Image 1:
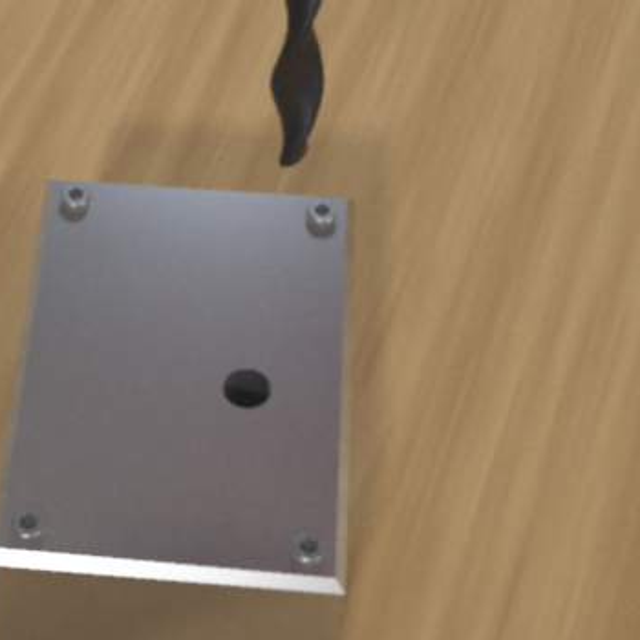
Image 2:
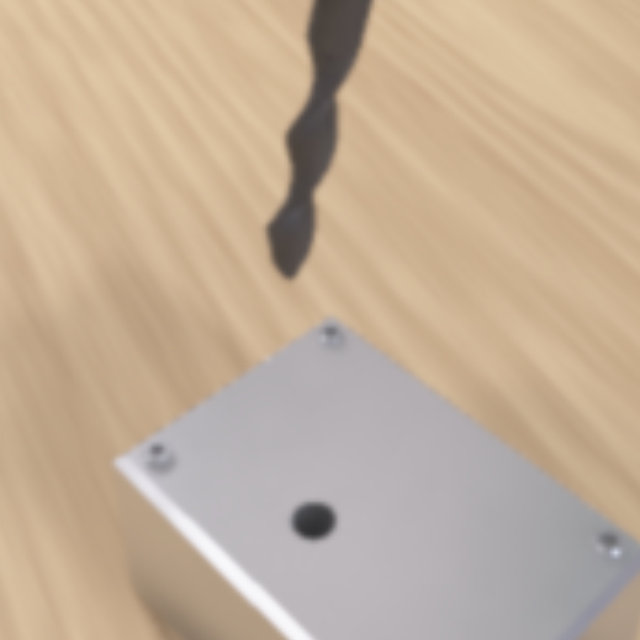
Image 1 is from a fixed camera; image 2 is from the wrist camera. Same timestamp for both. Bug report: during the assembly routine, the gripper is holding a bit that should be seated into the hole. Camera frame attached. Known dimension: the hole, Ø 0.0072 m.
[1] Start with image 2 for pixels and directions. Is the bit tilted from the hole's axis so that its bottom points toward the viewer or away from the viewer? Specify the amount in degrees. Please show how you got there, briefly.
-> If it were straight, the bit would be seen about 49° from end-on
It's seen about 43° from end-on
Its tail end leans 49 - 43 = 6° toward the viewer, so its bottom points away from the viewer
Answer: 6° away

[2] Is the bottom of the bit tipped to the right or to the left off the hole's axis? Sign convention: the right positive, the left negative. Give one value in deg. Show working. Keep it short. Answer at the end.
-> Bottom at (283, 261)
30 mm back along its center line: (323, 87)
If it were straight, that would be at (277, 66)
The difference has a component of 45.2 px to the right
At about 8.64 px/mm, that's 45.2 / 8.64 = 5.2 mm
Its tail end leans asin(5.2 / 30) = 10° that way, so its bottom points to the left
Answer: -10

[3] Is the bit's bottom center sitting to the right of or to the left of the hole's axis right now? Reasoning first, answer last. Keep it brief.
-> Bottom at (283, 261), hole at (313, 520)
Gap along the axis ≈ 53.0 mm
Pushed straight in, it lands at (290, 520)
Its miss has a component of 23.0 px to the left
Scale that way ≈ 6.42 px/mm
Offset = 23.0 / 6.42 = 3.6 mm
Answer: Left
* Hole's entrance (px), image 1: (246, 388)
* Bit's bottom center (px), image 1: (293, 153)
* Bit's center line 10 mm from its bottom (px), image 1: (296, 83)
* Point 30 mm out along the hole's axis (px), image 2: (312, 385)
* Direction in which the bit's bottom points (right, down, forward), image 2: [-0.20, 0.74, 0.64]
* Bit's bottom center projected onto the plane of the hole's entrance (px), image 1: (263, 403)

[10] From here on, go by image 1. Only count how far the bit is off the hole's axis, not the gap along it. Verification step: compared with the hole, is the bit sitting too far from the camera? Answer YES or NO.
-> NO

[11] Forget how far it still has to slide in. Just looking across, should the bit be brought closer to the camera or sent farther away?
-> farther away
